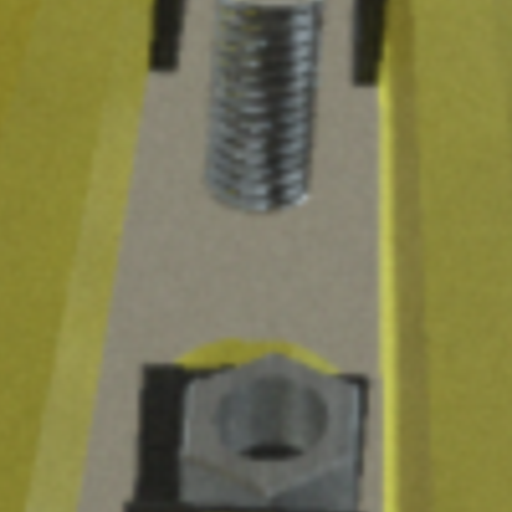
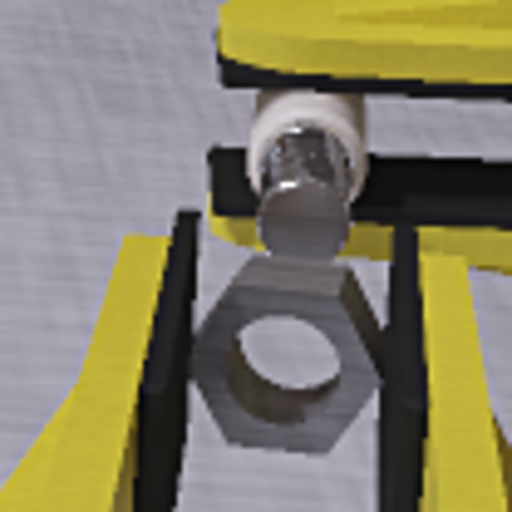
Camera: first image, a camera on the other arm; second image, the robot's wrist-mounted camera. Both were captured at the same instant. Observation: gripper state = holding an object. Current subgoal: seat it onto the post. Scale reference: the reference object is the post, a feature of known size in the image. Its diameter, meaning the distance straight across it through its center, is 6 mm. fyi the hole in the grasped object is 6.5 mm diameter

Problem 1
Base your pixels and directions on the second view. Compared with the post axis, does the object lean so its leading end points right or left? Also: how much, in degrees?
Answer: Right, 7°
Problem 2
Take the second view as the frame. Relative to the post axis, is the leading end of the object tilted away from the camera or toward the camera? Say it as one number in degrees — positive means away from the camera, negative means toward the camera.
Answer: -4
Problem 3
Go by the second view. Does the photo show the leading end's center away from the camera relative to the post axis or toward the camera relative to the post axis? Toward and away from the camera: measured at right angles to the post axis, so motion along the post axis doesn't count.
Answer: Away
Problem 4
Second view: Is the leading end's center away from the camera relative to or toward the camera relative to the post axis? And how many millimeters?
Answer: Away, 1.8 mm
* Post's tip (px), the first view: [256, 186]
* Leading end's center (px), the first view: [271, 418]
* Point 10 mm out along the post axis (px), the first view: [244, 341]
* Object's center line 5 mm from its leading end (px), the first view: [271, 484]
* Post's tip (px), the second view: [303, 225]
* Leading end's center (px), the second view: [295, 335]
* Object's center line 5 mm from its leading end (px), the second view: [282, 370]
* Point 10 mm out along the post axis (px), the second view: [300, 277]
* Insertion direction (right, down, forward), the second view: [-0.03, -0.26, 0.97]
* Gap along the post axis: 15.0 mm
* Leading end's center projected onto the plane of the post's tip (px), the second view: [301, 253]
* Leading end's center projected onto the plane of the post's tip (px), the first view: [289, 188]
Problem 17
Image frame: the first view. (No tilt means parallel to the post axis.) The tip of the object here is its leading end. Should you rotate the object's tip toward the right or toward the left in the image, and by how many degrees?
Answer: Toward the right, 4°
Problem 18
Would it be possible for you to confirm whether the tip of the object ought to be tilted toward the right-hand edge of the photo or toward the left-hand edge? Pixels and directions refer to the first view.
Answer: It ought to be tilted toward the right-hand edge.
